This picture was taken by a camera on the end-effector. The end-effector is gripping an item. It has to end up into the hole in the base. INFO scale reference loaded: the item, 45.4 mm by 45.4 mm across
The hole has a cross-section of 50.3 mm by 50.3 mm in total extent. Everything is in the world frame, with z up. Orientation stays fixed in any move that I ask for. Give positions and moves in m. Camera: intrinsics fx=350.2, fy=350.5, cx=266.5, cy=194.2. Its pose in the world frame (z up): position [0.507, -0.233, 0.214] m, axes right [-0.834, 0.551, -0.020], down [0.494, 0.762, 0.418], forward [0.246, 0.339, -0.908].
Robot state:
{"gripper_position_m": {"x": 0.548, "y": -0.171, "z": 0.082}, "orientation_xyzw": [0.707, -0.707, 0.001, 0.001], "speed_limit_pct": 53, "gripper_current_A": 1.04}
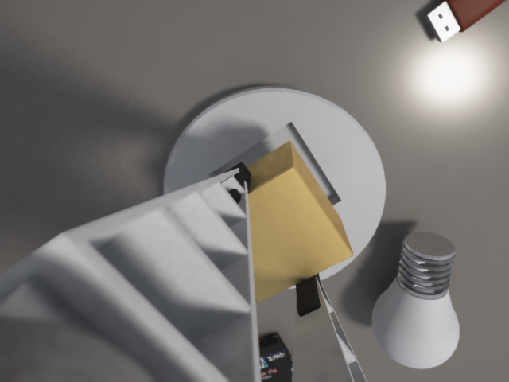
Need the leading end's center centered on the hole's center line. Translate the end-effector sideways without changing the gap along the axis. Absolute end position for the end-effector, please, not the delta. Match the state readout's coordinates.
{"x": 0.547, "y": -0.171, "z": 0.082}
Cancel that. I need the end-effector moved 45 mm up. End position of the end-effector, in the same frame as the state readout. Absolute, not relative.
{"x": 0.548, "y": -0.171, "z": 0.127}
